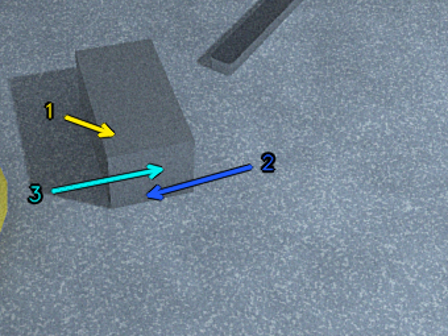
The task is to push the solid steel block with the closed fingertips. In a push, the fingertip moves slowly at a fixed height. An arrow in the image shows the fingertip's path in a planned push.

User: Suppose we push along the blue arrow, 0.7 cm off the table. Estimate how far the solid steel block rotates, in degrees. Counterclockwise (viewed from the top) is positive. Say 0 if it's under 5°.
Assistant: -27

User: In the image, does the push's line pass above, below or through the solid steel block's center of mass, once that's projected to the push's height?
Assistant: Below it

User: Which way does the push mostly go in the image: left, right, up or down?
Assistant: left

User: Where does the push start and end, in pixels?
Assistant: From [250, 167] to [149, 195]
